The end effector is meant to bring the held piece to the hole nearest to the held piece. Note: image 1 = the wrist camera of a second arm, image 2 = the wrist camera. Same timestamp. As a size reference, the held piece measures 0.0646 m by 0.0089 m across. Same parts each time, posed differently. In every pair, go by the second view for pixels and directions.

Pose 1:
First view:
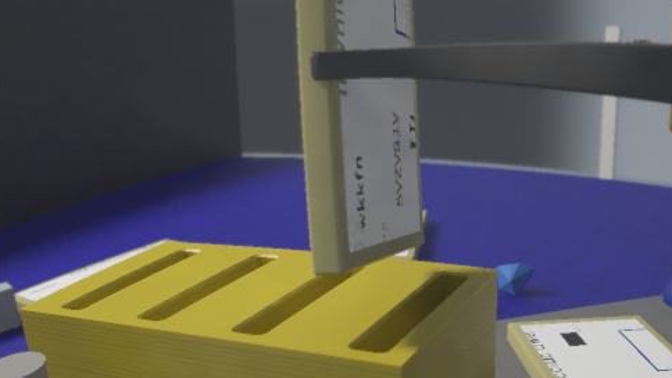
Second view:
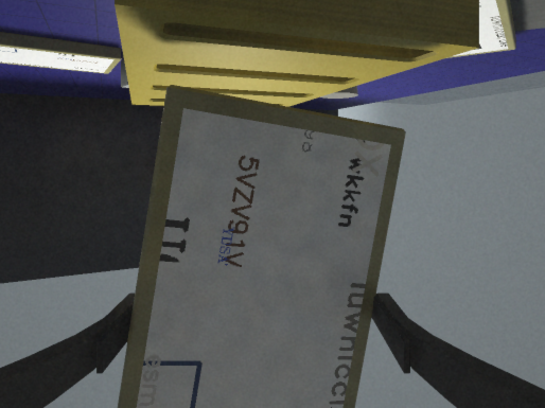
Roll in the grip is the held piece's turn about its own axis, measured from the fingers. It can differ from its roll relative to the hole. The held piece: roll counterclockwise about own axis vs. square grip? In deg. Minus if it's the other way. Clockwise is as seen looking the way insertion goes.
-15
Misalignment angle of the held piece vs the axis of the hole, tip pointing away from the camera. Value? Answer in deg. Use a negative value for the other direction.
-2
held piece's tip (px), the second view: (293, 108)
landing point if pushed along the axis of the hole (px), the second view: (293, 58)

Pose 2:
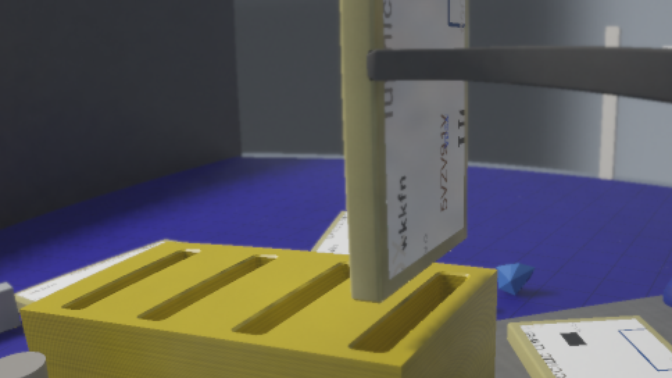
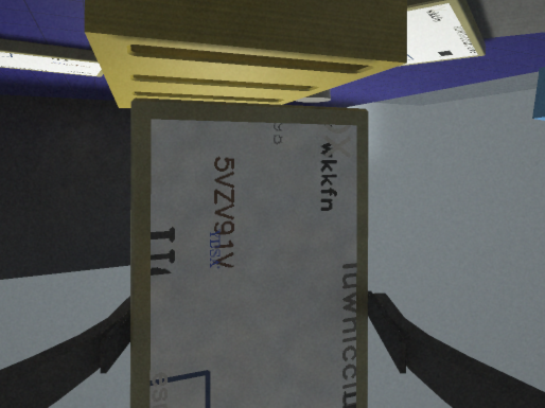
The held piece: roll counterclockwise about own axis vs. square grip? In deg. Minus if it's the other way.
-20
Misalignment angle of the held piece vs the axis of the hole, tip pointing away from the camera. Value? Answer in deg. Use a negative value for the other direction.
0
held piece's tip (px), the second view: (258, 105)
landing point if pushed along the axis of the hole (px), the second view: (258, 61)

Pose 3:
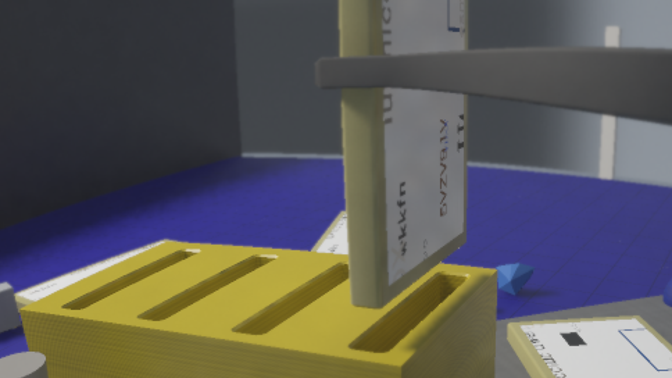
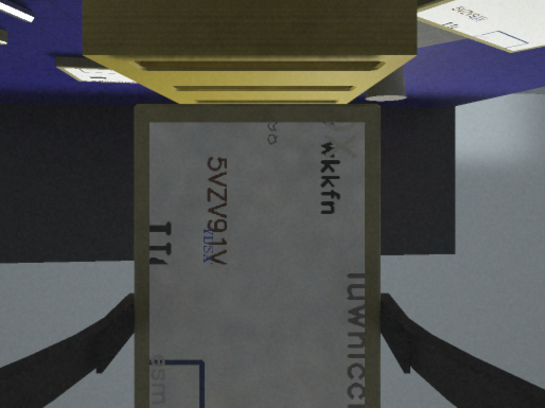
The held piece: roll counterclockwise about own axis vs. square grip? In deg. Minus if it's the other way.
0
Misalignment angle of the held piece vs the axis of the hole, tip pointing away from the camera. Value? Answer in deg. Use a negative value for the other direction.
0
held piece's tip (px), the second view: (258, 105)
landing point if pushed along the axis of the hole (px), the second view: (258, 66)

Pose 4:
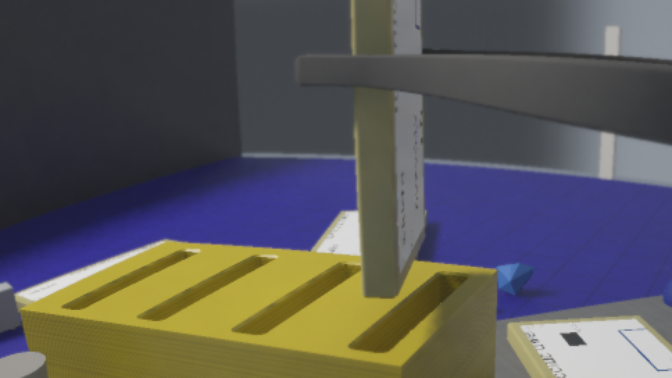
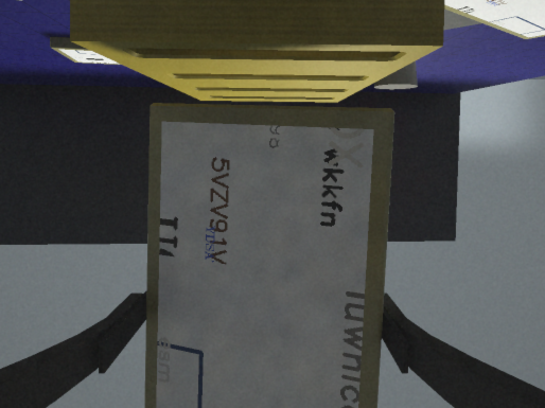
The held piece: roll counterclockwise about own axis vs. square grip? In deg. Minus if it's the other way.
16
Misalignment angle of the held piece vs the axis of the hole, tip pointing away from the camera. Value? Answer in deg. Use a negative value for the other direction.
-1
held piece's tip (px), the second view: (265, 106)
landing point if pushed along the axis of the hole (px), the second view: (266, 59)
